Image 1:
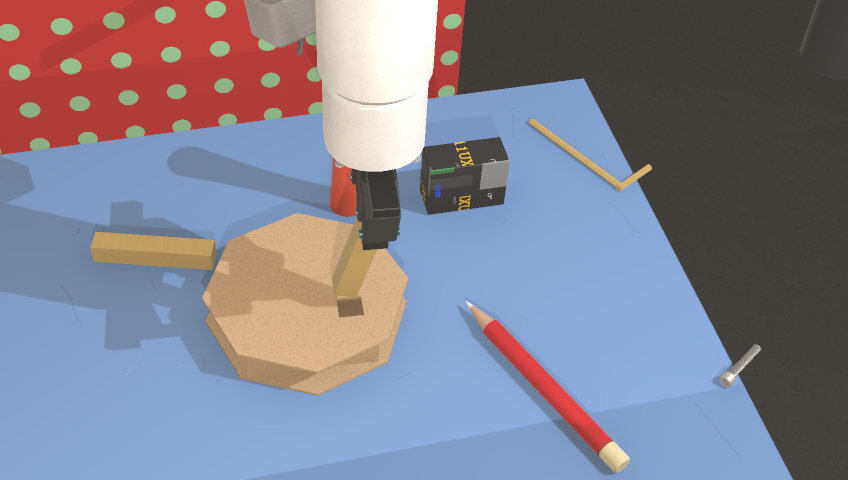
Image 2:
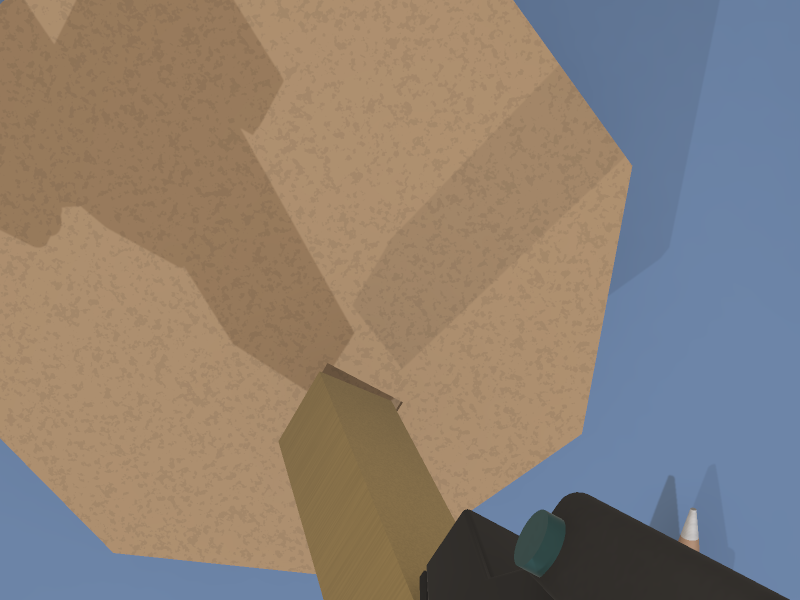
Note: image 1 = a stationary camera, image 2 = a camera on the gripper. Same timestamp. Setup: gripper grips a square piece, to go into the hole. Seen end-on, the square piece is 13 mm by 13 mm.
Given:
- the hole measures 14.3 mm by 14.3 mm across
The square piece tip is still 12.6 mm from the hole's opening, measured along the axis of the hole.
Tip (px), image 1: (344, 287)
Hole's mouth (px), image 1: (350, 306)
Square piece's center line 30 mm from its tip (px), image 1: (359, 251)
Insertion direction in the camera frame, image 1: [-0.05, 0.67, 0.74]
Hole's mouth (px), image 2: (345, 417)
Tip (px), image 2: (335, 421)
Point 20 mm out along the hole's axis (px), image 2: (337, 471)
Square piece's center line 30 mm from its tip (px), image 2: (383, 539)
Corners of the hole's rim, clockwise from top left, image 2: (327, 362), (402, 402), (361, 470), (287, 432)
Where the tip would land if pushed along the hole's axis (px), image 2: (340, 390)
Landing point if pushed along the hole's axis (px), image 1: (344, 301)
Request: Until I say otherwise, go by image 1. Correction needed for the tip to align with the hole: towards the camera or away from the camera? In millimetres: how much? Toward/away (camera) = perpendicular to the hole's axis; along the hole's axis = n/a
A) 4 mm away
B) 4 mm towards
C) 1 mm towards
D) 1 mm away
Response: B
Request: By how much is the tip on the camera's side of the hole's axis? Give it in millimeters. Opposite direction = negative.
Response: -4
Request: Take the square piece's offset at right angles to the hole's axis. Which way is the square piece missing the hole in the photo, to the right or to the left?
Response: It's missing it to the left.
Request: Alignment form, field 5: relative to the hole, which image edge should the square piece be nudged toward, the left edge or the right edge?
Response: Right edge
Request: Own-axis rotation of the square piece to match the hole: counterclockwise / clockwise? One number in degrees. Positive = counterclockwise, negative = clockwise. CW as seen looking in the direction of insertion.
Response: 1
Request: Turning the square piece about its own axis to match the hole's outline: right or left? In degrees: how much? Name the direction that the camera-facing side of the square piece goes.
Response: Right, 1°
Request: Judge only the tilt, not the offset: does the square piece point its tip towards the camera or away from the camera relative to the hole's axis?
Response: Towards
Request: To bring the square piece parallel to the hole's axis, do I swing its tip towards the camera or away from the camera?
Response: Away
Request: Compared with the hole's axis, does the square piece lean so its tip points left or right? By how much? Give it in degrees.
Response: Left, 16°
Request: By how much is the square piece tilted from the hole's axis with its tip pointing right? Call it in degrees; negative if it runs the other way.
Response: -16
